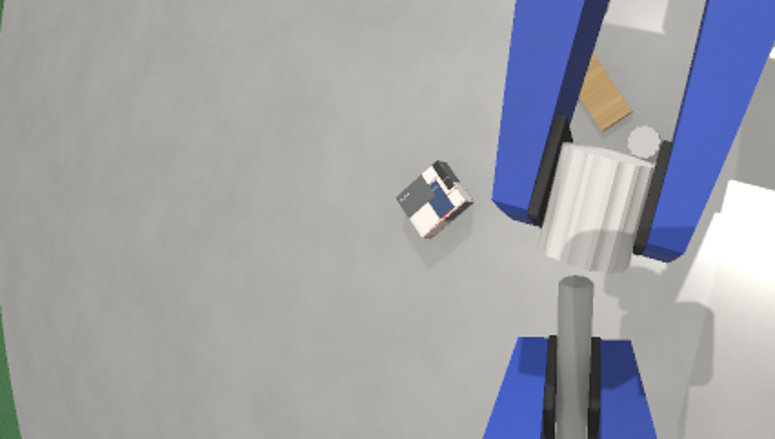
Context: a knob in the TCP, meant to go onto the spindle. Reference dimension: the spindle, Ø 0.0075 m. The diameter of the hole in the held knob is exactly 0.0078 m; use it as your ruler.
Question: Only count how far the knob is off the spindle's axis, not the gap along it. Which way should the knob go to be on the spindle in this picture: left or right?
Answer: left
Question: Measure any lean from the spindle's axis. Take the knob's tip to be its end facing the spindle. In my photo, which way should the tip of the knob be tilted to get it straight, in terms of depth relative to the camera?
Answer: Away from the camera
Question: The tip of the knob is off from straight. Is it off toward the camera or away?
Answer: toward
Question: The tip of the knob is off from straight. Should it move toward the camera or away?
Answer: away
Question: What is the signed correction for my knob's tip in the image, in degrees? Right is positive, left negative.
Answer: 12.5°
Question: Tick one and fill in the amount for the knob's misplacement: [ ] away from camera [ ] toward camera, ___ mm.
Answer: Toward camera, 9.7 mm
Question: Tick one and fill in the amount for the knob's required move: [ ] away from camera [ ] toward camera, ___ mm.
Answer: Away from camera, 9.7 mm
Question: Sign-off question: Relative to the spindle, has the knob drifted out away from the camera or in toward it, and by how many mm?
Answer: In toward the camera, 9.7 mm
